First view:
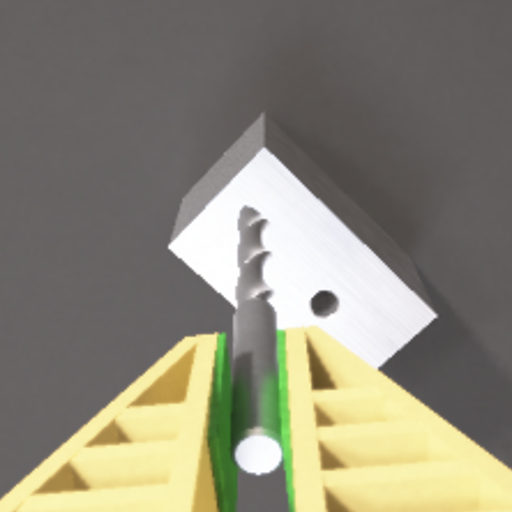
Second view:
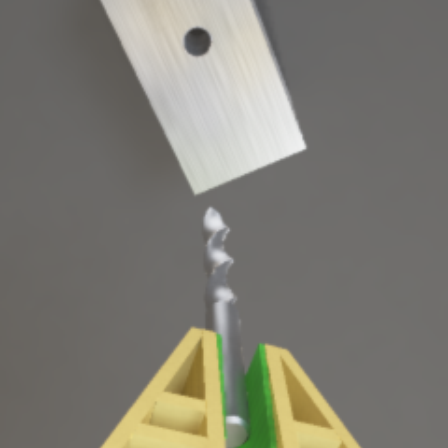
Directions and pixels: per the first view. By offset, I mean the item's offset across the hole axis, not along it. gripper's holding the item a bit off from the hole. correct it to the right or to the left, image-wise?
to the right
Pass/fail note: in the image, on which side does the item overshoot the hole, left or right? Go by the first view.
Left
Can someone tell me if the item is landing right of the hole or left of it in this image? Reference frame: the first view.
It's landing left of it.
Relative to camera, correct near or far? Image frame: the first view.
Far
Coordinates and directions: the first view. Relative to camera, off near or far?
Near
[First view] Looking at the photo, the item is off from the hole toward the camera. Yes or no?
Yes
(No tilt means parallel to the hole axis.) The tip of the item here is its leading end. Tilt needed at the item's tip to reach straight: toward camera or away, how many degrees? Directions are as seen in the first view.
Away, 3°
